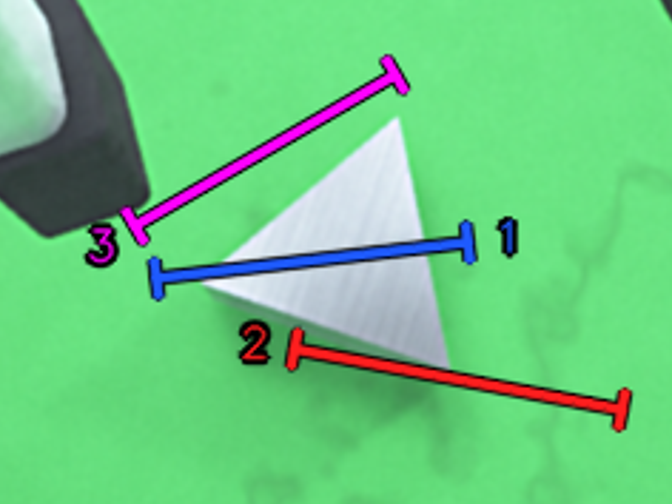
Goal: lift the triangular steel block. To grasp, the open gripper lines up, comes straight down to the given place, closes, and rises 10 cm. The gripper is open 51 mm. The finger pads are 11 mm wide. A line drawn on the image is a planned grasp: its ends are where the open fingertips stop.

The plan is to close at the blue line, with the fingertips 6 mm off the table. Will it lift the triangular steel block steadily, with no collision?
Yes.
